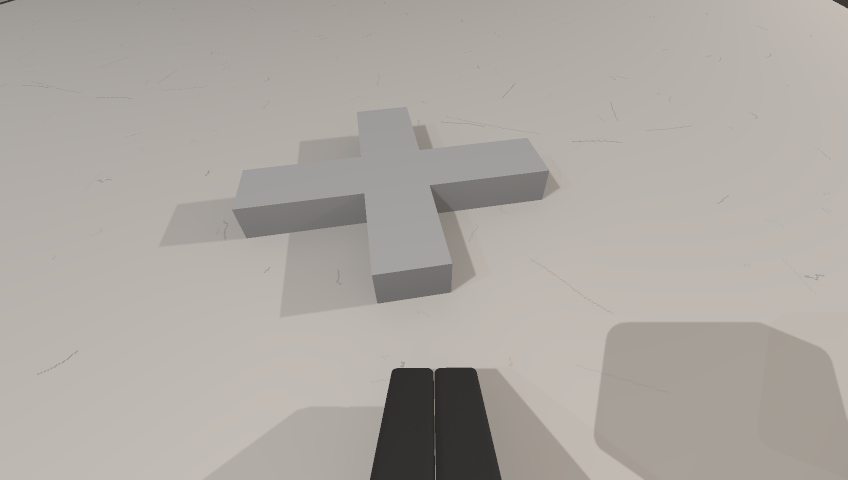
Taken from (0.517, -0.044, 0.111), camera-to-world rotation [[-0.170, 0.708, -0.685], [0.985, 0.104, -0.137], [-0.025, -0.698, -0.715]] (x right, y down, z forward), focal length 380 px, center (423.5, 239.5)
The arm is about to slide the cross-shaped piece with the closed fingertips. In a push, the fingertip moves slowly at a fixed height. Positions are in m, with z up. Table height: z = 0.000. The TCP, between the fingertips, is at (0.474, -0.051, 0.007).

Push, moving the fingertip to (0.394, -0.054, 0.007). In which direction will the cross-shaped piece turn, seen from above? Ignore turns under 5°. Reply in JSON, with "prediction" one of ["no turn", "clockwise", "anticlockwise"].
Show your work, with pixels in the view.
The push goes from (434, 391) to (456, 204).
In the view, it goes mostly up.
The center of mass is at (395, 185).
The push's line passes right of the center of mass.
Pushing up, right of the center of mass, turns it counterclockwise.
Answer: {"prediction": "anticlockwise"}
